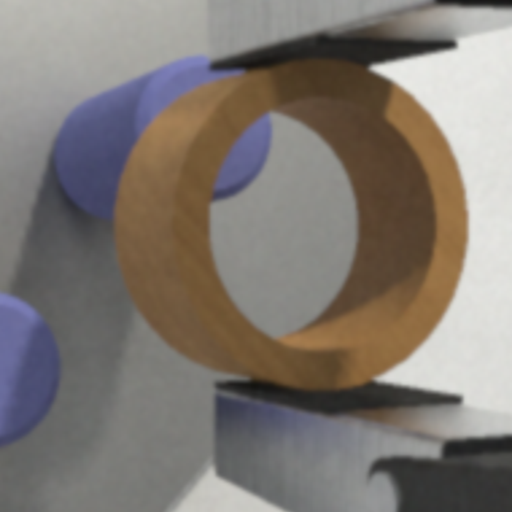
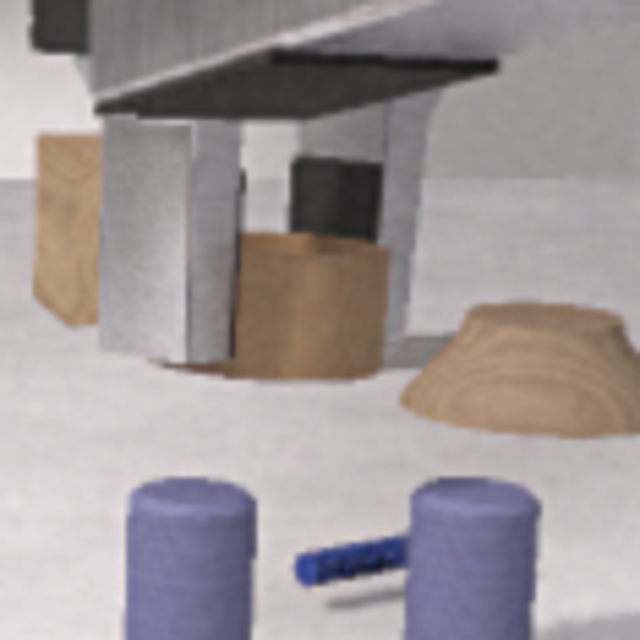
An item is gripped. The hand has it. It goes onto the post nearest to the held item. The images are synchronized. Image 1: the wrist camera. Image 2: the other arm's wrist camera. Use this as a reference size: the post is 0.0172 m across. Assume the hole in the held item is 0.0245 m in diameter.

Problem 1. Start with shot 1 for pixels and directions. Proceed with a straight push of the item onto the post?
No. Swing the item's tail end 3.2° up in the image, pivoting on its leading end. Shift the item 11.7 mm up in the image and 4.3 mm farther from the camera. Then guide it straight on.
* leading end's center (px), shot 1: (255, 225)
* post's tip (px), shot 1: (209, 127)
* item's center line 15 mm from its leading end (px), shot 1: (319, 224)
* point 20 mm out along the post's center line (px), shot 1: (283, 104)
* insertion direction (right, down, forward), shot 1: [-0.36, 0.07, 0.93]
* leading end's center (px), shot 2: (262, 363)
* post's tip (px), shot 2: (193, 490)
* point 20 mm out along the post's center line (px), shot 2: (198, 343)
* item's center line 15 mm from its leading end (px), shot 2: (270, 253)
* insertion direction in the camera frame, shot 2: [-0.02, 0.98, 0.22]
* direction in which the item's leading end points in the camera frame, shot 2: [-0.05, 0.98, 0.17]
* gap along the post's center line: 15.8 mm
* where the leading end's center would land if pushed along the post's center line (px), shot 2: (258, 476)
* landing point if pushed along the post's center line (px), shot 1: (198, 234)
